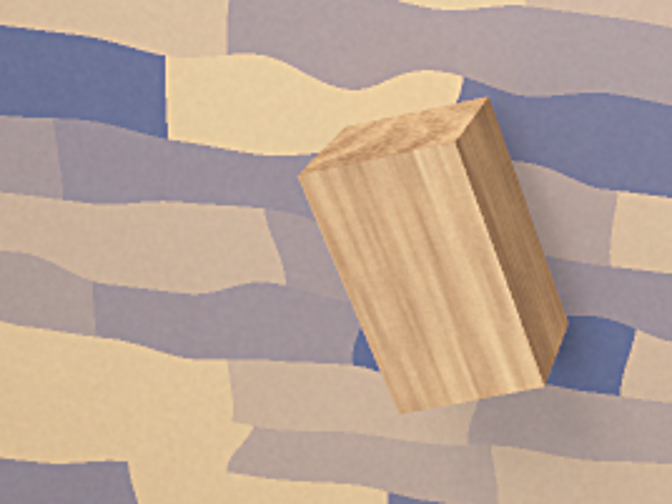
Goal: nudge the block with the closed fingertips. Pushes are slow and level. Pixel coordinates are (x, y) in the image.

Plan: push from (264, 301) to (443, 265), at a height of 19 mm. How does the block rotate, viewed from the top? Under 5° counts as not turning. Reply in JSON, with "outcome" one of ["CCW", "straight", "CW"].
{"outcome": "straight"}

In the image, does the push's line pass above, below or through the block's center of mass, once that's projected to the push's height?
Through it

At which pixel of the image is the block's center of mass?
(443, 255)

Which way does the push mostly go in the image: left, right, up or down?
right
